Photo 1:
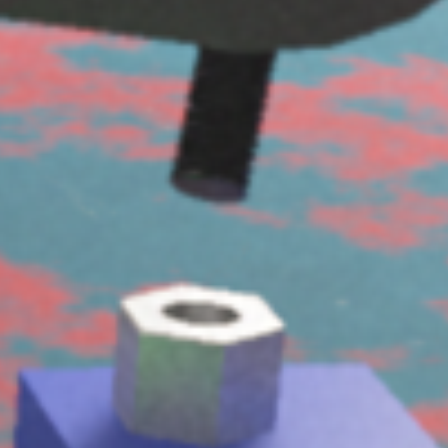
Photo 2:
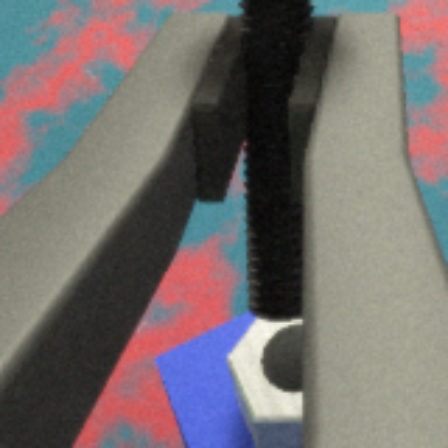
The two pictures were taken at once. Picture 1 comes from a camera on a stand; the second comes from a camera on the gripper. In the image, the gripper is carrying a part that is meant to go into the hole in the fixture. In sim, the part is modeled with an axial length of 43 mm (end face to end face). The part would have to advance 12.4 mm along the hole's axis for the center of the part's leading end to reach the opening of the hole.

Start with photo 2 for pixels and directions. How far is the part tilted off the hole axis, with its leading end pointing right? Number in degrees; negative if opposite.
-8

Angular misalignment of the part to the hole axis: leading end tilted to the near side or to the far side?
Near side

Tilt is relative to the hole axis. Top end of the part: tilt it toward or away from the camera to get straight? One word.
toward

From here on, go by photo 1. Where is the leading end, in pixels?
[207, 191]

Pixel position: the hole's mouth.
[201, 313]

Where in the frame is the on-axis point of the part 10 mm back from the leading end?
[229, 92]

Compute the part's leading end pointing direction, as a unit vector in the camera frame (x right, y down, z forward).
[-0.22, 0.95, -0.20]

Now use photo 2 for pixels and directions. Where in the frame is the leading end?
[284, 305]

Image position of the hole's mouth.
[297, 357]

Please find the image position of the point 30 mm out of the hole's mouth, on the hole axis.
[270, 205]

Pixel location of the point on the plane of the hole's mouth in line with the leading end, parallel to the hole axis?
[294, 362]

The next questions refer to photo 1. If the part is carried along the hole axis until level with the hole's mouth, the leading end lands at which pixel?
[197, 314]

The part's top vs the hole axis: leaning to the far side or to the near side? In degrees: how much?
Far side, 33°
